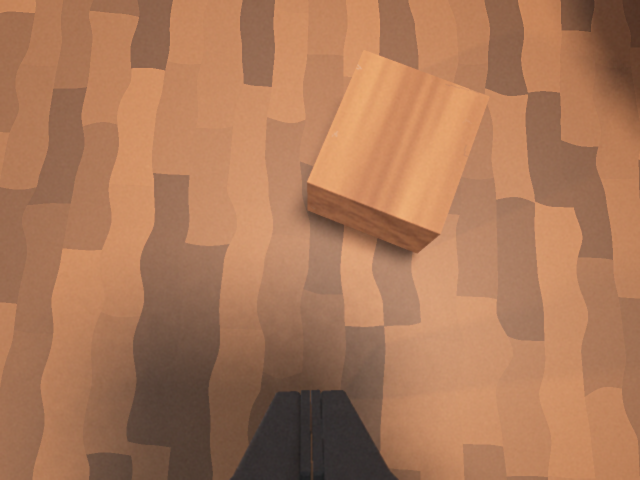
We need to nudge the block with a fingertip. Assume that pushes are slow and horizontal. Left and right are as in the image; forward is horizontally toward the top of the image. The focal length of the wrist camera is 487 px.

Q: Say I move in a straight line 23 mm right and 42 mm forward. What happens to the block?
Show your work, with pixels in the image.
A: The push goes from [310, 409] to [409, 217].
In the image, it goes mostly up.
The center of mass is at [392, 157]. Projected to the push's height, it's at [390, 161].
The push's line passes right of the center of mass.
Pushing up, right of the center of mass, turns it counterclockwise.
Answer: It slides, and turns counterclockwise by about 20° (seen from above).
